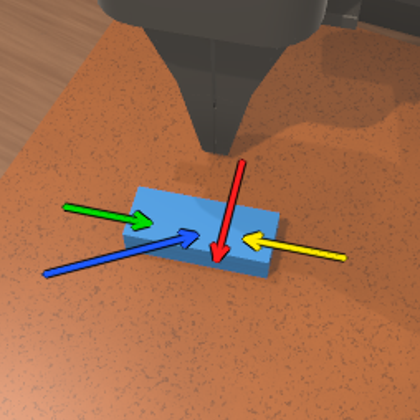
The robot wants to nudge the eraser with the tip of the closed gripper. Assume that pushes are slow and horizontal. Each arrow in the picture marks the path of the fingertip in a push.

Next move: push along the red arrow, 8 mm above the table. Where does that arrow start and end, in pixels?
From (242, 162) to (216, 259)

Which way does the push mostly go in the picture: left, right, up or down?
down

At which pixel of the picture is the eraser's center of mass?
(202, 231)

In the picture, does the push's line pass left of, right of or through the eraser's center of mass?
Right of it

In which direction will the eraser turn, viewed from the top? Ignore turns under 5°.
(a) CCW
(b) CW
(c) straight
b
